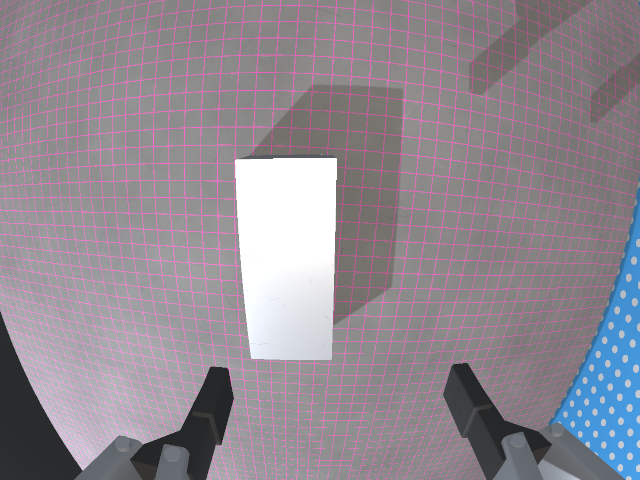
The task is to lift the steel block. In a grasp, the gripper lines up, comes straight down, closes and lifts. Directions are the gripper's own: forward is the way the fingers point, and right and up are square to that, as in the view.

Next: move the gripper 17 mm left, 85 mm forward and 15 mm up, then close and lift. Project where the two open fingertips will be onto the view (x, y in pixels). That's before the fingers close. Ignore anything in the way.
[234, 257] and [370, 259]

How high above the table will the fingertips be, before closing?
18 mm

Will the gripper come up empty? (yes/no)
no
